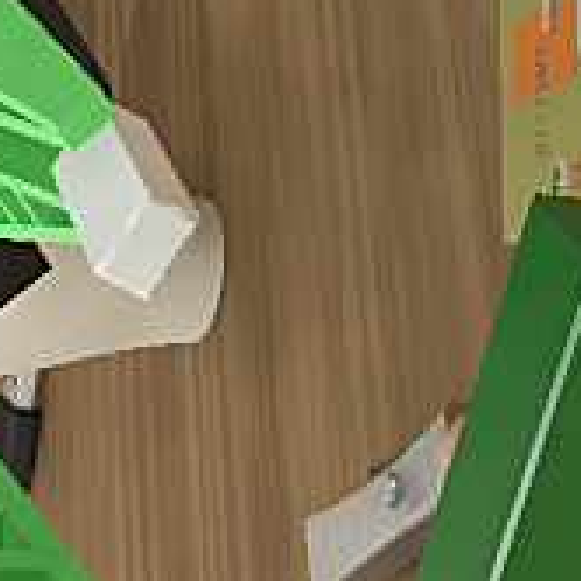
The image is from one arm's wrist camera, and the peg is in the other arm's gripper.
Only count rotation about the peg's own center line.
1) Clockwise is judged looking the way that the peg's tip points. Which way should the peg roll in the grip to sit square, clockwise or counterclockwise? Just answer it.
Counterclockwise

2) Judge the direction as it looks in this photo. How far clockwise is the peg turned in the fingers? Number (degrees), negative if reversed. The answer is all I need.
-28
